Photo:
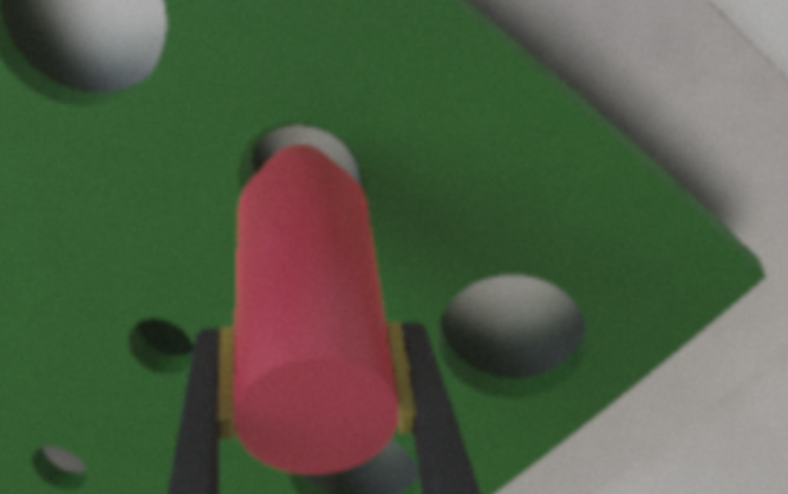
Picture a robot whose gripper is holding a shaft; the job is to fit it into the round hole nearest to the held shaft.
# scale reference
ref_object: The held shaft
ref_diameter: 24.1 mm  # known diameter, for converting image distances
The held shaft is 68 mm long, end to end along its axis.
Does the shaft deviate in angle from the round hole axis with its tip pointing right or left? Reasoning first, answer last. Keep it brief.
Tip at [299, 172]
50 mm back along its center line: [311, 338]
If it were straight, that would be at [240, 315]
The difference has a component of 74.1 px right
At about 6.34 px/mm, that's 74.1 / 6.34 = 11.7 mm
Its rear end leans asin(11.7 / 50) = 14° that way, so its tip points left
Answer: Left

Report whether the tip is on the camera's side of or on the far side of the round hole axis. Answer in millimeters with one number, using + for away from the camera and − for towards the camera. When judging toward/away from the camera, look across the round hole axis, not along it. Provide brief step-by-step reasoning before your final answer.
Tip at [299, 172], round hole at [301, 181]
Gap along the axis ≈ 8.7 mm
Pushed straight in, it lands at [307, 154]
Its miss has a component of 28.0 px towards the camera
Scale that way ≈ 4.21 px/mm
Offset = 28.0 / 4.21 = 6.7 mm
Answer: -6.7
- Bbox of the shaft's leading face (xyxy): [266, 144, 332, 200]
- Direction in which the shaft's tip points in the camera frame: [-0.04, -0.61, 0.79]
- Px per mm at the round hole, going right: 4.8
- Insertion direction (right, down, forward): [0.18, -0.54, 0.82]
